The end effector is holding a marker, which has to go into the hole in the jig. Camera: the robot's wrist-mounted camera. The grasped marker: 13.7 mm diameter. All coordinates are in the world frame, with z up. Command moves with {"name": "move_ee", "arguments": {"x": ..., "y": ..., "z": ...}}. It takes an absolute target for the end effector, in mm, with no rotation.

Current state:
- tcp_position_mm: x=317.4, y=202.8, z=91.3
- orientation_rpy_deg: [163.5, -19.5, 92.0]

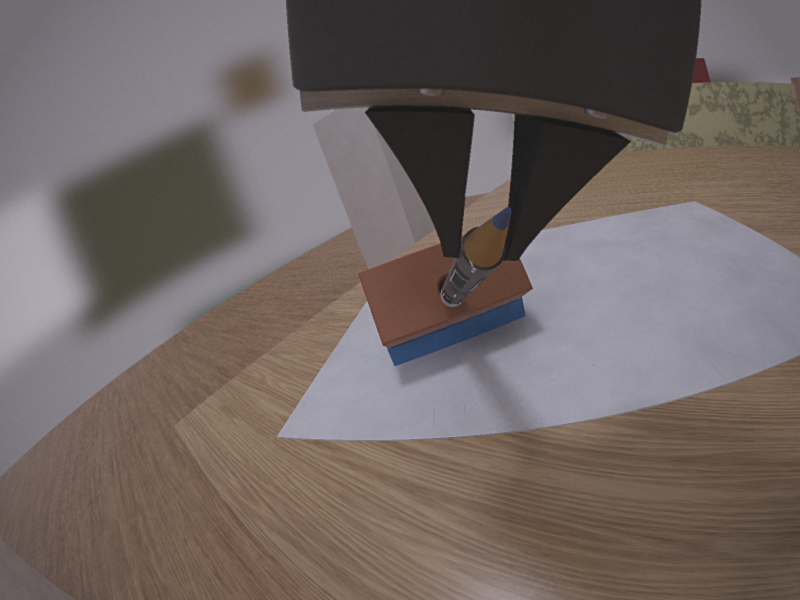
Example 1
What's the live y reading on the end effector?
202.8
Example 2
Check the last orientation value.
[163.5, -19.5, 92.0]
